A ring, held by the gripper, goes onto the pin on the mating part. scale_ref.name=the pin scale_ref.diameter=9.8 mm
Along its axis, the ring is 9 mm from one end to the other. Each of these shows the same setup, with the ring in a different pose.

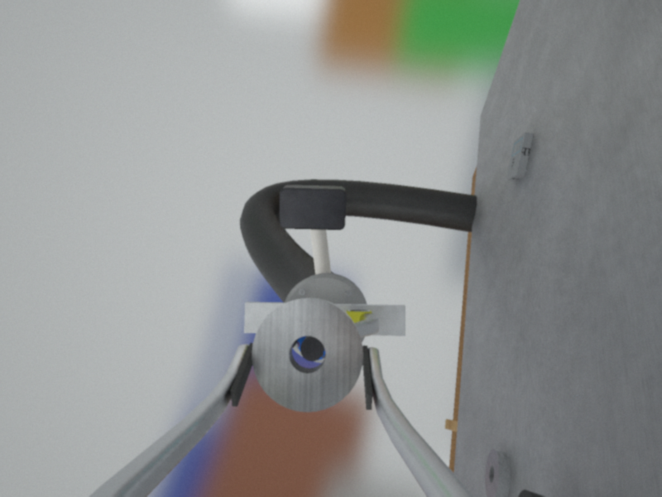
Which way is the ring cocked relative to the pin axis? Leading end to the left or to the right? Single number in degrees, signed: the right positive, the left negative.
0
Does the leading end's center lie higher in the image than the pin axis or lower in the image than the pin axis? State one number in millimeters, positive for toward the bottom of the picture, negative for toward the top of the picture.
-1.9
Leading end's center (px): (309, 350)

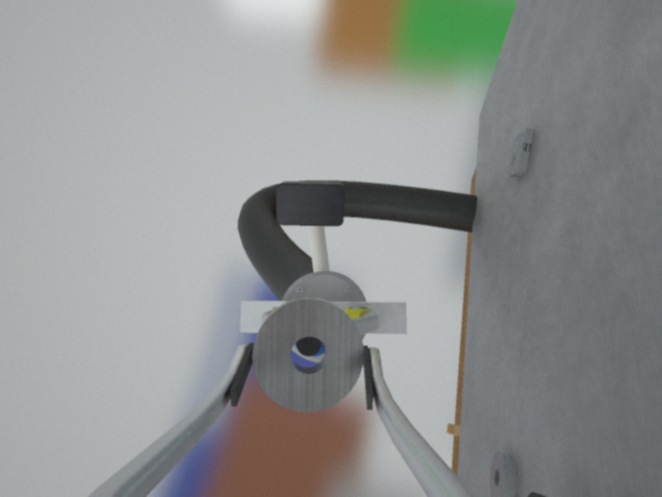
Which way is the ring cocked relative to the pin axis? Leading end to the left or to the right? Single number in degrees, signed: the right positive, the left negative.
-8
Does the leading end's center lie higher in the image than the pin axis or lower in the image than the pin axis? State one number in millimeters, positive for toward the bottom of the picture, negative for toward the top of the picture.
1.5
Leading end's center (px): (307, 349)
